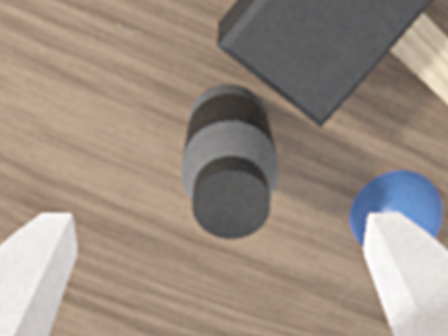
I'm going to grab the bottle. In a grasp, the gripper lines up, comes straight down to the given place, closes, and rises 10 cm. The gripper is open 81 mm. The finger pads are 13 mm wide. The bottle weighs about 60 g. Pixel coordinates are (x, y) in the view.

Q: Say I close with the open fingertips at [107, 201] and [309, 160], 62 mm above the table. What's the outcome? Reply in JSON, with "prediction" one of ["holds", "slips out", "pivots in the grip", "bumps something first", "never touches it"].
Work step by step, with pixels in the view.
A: Way in: clear.
The fingers overlap it by 21 mm from their tips.
Width at the pads: 34 mm
Once gripped, the pads press on it about 25° from head-on.
Weight: about 60 g
Center of mass: [229, 153], 1 mm horizontally from the middle of where it's gripped
The pads can hold that.
Answer: {"prediction": "holds"}
